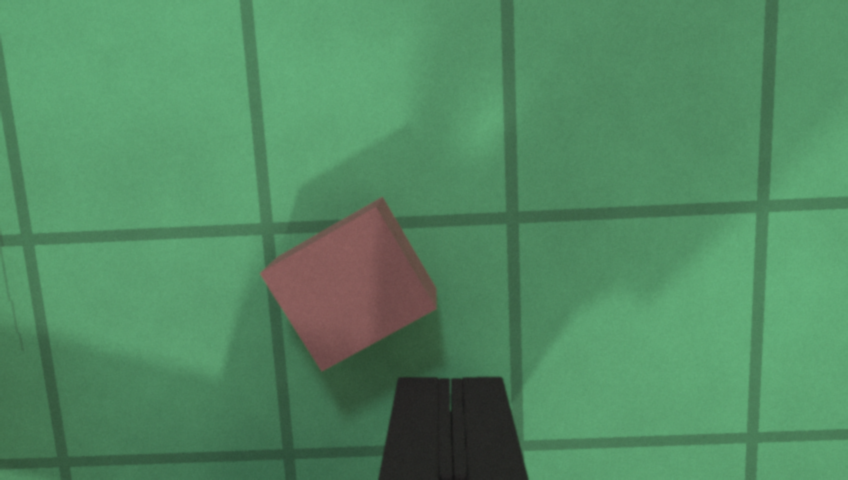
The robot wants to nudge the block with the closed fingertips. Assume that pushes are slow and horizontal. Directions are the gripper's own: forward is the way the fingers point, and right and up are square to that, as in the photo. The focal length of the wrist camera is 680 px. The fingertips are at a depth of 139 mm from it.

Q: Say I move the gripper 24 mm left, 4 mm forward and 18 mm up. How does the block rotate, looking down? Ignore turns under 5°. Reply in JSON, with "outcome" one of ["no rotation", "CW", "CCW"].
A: {"outcome": "CW"}
